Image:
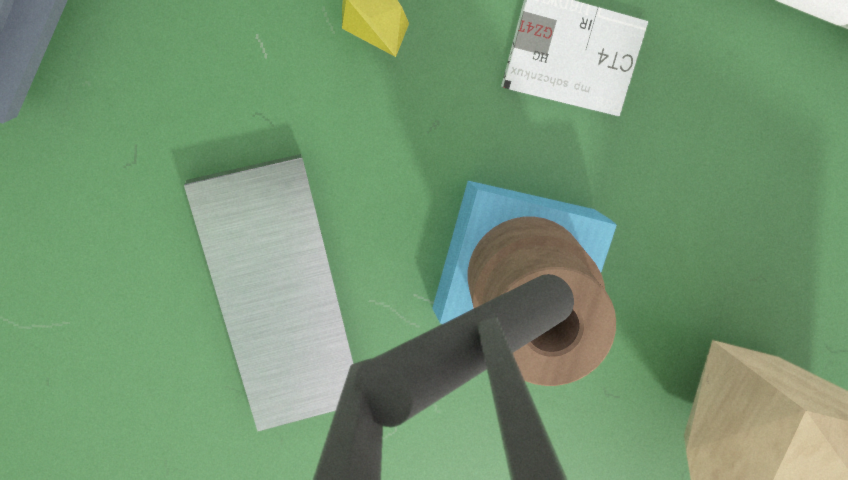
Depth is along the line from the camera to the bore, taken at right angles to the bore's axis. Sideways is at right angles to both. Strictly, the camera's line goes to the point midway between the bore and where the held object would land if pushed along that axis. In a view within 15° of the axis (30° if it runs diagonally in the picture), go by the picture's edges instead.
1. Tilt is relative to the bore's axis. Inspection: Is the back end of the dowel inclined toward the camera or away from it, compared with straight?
The back end is inclined 19° toward the camera.

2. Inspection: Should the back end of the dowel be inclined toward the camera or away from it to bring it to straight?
The back end should be inclined 19° away from the camera.

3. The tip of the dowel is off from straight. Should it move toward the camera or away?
toward

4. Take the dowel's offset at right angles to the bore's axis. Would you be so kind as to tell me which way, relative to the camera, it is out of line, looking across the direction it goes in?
Toward the camera

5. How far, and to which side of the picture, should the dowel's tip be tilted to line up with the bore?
28° to the left

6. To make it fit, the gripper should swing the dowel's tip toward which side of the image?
Left
